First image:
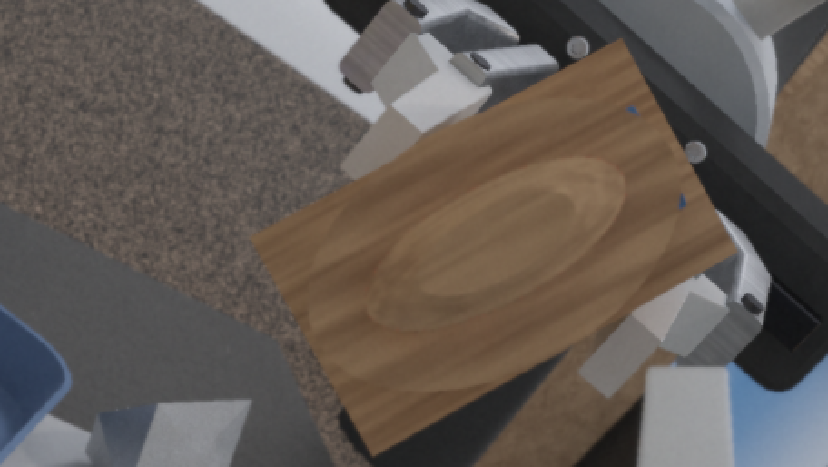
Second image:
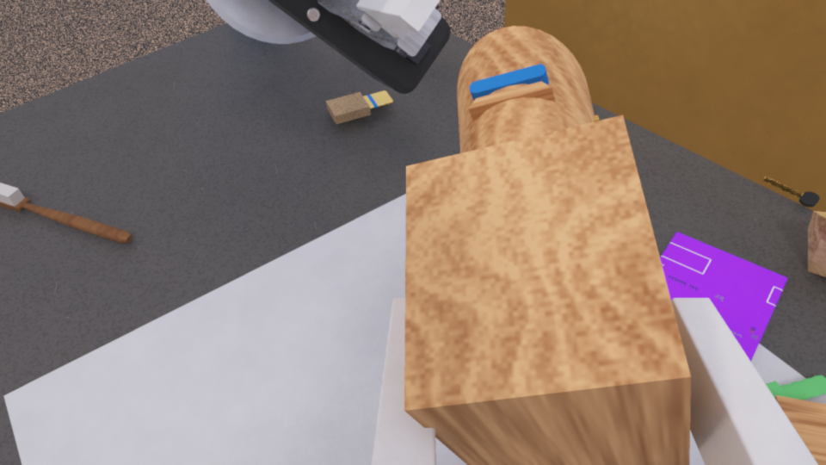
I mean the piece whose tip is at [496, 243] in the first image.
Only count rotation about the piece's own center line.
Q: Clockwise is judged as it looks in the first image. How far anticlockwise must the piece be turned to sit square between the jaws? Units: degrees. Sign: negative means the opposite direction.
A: +20
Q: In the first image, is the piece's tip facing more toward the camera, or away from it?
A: toward
